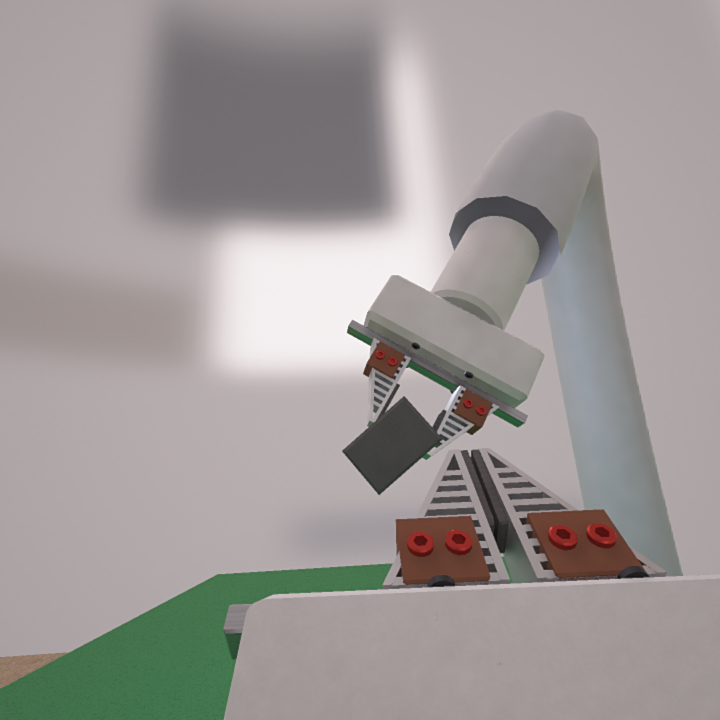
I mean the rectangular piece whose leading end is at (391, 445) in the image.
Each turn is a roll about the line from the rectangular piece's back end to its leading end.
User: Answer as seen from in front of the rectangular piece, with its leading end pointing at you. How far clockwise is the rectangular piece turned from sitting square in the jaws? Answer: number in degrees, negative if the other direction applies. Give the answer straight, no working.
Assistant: 19
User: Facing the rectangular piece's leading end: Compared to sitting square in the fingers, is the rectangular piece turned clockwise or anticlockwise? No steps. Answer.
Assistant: clockwise
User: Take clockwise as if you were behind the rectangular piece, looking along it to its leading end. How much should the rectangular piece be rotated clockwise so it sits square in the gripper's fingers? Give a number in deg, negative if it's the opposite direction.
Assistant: 19
